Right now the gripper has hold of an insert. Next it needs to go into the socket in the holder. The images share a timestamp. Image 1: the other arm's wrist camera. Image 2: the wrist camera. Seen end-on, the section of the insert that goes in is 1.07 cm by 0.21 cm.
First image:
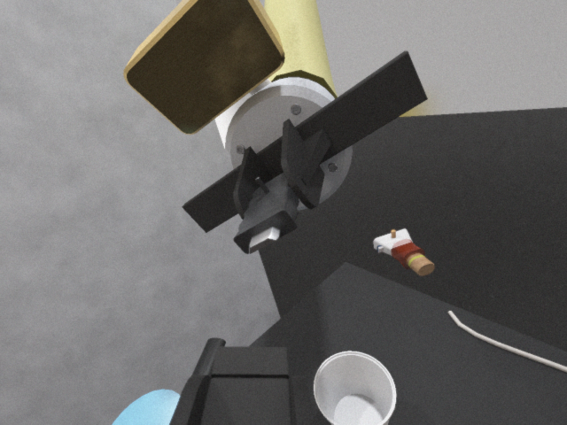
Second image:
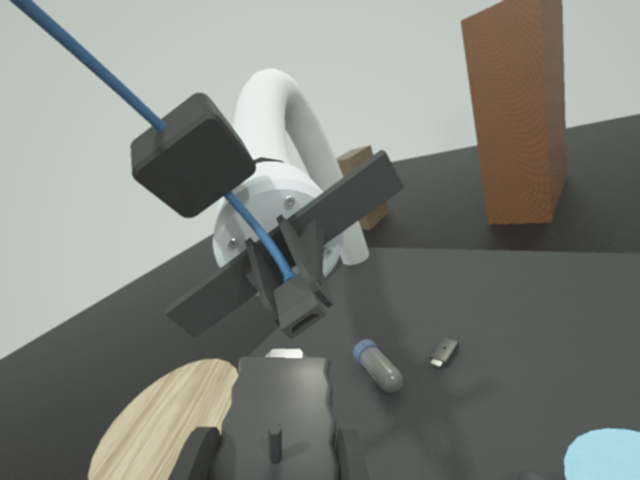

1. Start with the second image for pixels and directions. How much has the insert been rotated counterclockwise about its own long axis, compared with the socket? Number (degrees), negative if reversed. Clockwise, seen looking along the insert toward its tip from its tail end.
-36.4
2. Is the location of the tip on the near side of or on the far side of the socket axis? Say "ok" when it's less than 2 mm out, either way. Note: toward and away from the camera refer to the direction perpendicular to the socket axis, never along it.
near side
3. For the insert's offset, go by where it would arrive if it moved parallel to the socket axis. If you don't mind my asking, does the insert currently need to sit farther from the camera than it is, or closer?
farther
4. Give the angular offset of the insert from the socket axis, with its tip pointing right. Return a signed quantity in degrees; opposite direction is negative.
+10.3
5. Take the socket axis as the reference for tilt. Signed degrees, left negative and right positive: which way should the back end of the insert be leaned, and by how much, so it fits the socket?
+10.3°
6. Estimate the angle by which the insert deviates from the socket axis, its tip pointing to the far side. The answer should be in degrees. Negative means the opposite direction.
+5.9
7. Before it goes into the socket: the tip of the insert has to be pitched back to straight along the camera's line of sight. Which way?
Toward the lens
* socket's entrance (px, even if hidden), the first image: (252, 356)
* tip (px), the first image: (260, 245)
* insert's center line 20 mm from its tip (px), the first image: (270, 210)
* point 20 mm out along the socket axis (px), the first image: (257, 297)
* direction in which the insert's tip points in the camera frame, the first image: [-0.12, 0.53, -0.84]
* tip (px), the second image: (286, 352)
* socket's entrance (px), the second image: (304, 322)
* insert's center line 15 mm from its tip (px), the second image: (281, 405)
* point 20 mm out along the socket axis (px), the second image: (318, 368)
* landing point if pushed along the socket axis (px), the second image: (275, 295)
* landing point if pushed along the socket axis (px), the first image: (255, 301)
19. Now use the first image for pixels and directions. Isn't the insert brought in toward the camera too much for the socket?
Yes
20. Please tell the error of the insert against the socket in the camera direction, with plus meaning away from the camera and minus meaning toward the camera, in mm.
-14.6 mm
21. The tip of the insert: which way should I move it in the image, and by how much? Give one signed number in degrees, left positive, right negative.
-6.3°
